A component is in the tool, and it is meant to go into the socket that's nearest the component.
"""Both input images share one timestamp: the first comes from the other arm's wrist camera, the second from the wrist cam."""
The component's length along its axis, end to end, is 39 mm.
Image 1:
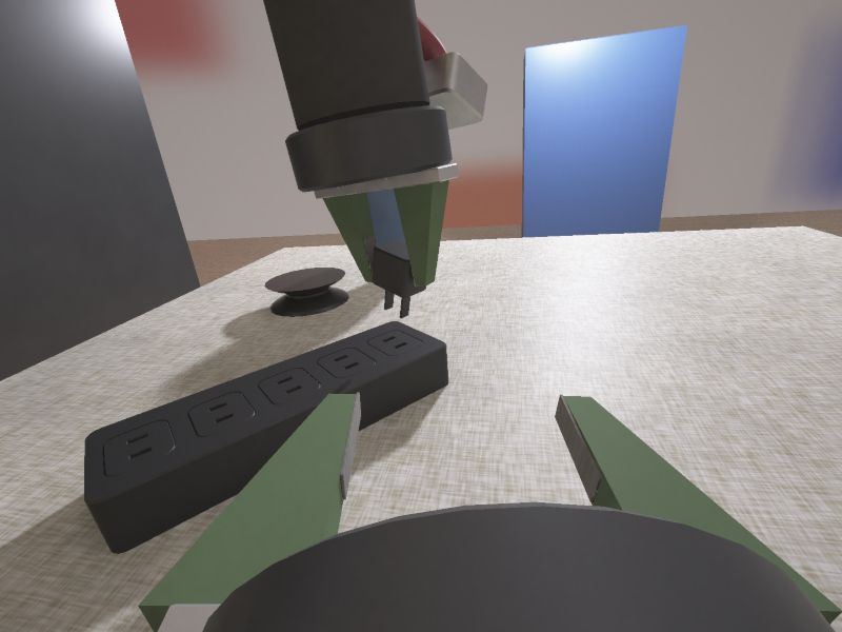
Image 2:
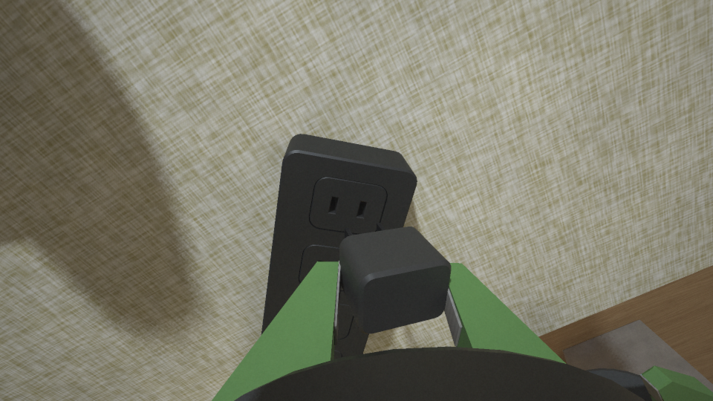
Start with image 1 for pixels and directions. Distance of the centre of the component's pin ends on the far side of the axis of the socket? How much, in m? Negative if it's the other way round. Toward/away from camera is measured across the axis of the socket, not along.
-0.0032
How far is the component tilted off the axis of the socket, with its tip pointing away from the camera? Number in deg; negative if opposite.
8
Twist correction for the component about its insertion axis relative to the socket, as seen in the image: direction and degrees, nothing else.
clockwise 12°
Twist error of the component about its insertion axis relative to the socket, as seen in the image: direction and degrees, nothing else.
counterclockwise 12°
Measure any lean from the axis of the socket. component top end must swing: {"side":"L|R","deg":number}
{"side":"L","deg":10}
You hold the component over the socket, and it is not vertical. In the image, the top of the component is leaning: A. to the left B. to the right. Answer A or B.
B
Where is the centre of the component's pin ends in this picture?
[396, 312]
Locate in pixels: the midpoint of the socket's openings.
[394, 342]
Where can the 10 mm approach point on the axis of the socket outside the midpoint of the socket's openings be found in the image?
[392, 327]
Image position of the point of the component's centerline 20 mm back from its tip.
[399, 282]
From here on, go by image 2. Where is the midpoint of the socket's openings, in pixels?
[347, 207]
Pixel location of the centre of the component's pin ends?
[362, 232]
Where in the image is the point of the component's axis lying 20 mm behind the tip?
[381, 261]
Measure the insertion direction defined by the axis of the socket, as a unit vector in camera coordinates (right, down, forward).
[-0.08, -0.44, 0.89]
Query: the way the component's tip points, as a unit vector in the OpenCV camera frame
[-0.30, -0.39, 0.87]
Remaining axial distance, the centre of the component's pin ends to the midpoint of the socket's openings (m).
0.0205 m
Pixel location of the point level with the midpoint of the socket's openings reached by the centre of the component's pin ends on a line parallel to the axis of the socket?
[357, 207]
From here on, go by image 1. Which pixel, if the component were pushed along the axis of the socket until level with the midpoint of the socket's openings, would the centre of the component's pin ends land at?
[399, 343]
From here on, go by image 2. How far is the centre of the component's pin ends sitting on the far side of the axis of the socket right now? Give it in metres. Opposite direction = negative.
0.0008
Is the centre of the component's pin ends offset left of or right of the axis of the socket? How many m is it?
0.0043 m right
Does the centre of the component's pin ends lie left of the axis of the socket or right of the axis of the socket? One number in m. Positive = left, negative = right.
-0.0043
